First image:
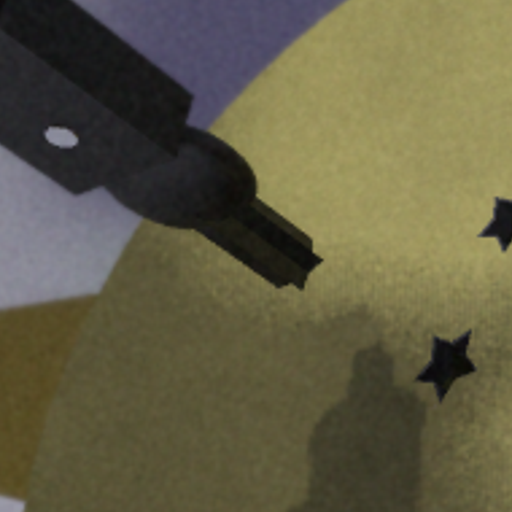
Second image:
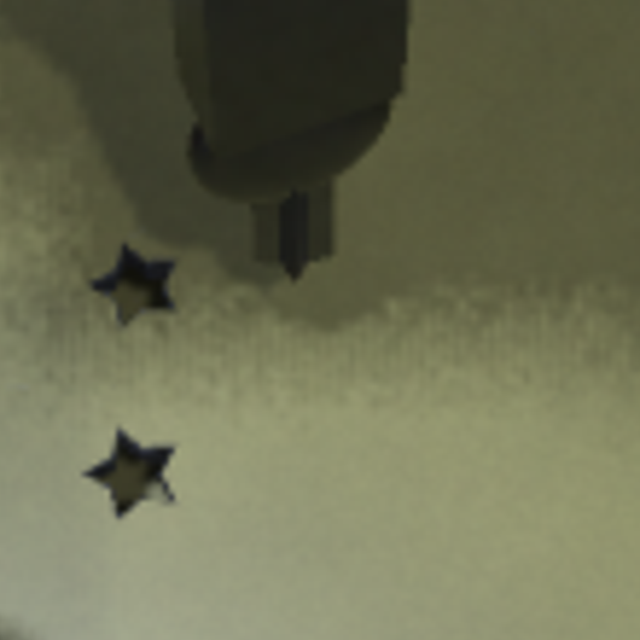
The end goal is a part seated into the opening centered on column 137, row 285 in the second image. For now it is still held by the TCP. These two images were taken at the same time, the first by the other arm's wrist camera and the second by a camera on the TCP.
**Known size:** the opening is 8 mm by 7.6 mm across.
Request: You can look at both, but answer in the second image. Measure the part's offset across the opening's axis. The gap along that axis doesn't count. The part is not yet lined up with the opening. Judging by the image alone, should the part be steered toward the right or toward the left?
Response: Toward the left
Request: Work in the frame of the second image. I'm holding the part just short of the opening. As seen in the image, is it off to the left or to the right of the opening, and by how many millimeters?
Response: To the right, 14 mm
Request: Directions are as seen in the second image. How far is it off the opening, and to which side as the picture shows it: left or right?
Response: 14 mm to the right
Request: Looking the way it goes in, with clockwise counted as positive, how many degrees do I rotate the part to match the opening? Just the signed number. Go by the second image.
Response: +21
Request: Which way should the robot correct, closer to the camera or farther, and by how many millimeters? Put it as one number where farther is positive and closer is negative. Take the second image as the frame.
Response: +3 mm
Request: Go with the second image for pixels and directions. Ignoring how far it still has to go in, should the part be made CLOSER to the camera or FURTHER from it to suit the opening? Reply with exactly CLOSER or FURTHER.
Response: FURTHER
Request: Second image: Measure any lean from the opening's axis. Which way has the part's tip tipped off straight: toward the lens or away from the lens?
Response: Toward the lens, by 2°.
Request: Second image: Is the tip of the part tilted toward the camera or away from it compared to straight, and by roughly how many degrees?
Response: Toward the camera, 2°
